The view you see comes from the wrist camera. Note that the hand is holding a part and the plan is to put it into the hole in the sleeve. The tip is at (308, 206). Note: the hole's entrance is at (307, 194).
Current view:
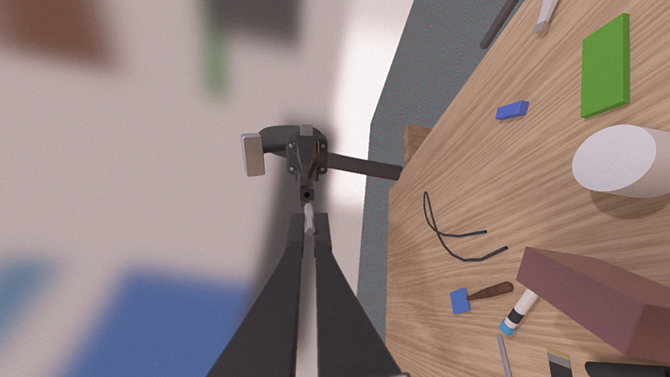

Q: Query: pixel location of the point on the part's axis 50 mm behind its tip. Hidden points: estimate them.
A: (309, 226)
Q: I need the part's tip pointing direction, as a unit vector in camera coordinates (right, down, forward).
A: [-0.13, -0.17, 0.98]
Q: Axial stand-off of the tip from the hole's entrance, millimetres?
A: 22 mm
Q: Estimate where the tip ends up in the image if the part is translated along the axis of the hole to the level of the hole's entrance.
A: (308, 195)
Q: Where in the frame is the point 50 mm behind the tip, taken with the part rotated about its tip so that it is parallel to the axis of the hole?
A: (307, 242)
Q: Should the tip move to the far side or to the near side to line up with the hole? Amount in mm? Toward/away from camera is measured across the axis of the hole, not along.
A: 0 mm
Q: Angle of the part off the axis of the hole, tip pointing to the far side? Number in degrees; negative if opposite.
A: +11.9
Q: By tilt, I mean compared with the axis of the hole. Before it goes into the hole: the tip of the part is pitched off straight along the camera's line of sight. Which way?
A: Away from the lens
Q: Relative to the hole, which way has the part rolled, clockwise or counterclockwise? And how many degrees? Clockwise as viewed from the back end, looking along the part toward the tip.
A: Can't tell exactly from this view: probably between 11.0° clockwise and 27.0° counterclockwise. A closer look or another angle would help.
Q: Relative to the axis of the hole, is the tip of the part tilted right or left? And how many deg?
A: Left, 1.3°
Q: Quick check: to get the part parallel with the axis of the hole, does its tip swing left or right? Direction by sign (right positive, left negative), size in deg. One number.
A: +1.3
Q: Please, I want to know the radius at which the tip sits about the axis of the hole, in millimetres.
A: 2 mm
